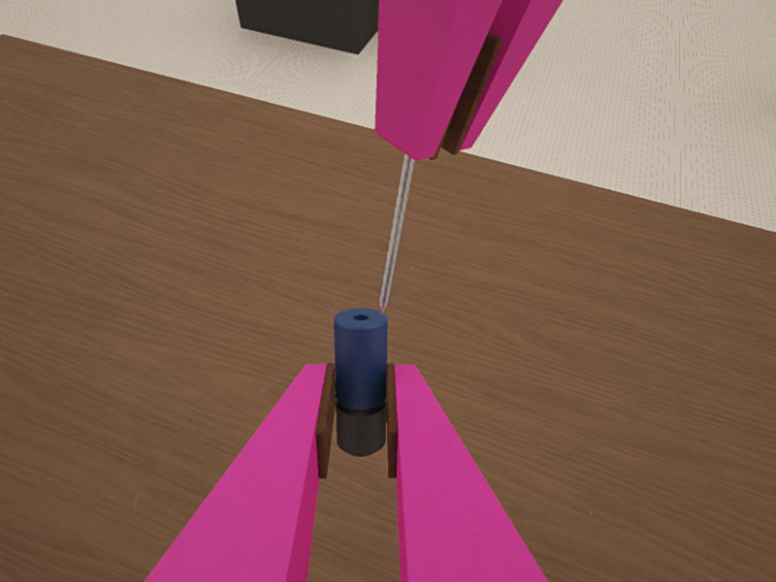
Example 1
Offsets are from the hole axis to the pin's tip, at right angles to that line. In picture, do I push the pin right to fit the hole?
No

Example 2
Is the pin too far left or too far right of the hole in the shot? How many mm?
Right, 4.9 mm

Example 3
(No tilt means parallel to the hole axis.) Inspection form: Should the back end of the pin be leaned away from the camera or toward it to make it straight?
The back end should be leaned 10.2° toward the camera.

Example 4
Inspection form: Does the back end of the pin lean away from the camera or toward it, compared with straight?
The back end leans 10.2° away from the camera.

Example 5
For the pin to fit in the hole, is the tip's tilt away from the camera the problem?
No

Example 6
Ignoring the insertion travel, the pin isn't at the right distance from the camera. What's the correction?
Move it farther from the camera.

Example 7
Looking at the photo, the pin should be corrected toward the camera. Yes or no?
No

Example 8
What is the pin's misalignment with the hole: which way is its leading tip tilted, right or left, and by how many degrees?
Left, 9.7 degrees
